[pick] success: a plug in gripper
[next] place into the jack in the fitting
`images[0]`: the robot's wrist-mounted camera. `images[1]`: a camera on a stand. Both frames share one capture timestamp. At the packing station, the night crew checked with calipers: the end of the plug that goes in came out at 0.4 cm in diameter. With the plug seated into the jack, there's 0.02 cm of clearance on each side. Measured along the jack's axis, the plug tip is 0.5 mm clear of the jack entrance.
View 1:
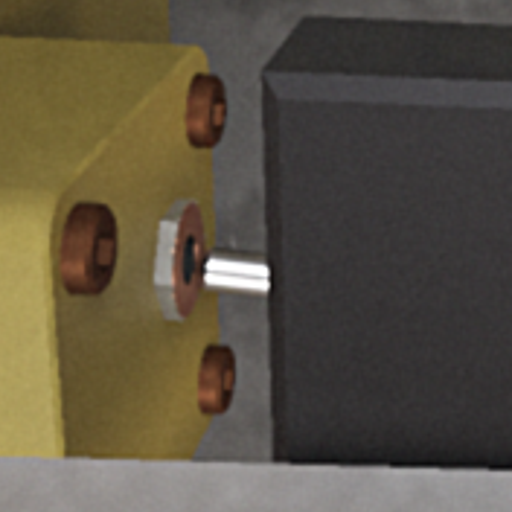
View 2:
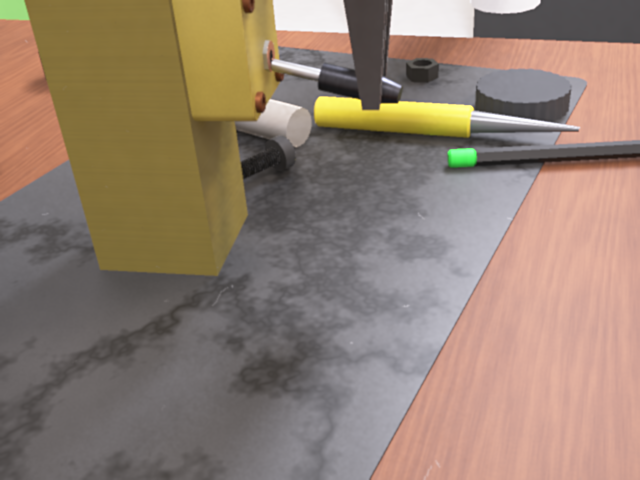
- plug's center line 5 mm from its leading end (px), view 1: (259, 274)
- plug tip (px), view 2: (271, 64)
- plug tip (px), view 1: (201, 267)
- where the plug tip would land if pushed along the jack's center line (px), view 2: (270, 64)
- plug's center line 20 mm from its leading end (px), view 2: (328, 77)
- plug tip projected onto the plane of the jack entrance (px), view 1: (196, 267)
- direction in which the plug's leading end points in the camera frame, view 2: [-0.94, -0.27, 0.23]
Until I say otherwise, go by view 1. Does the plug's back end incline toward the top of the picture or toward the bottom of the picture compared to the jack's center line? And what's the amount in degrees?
5 degrees down
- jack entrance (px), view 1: (188, 259)
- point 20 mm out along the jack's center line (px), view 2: (330, 55)
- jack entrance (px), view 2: (271, 56)
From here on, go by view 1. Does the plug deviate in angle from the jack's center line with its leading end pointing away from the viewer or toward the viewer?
toward
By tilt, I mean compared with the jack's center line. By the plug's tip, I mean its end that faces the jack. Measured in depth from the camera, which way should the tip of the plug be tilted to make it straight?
Away from the camera
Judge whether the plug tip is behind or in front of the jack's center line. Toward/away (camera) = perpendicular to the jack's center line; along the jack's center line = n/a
behind
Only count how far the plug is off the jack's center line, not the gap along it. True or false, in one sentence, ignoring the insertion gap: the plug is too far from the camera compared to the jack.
True, it is too far from the camera.
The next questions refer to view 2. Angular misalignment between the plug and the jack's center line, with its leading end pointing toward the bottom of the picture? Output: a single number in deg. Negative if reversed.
-12
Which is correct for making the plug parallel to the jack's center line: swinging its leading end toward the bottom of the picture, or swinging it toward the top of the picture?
down
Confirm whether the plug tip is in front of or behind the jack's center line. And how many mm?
0.9 mm in front
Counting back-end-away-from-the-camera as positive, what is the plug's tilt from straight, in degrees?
-6 degrees
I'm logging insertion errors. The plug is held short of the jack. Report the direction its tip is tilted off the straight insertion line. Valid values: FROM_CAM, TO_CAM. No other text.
FROM_CAM
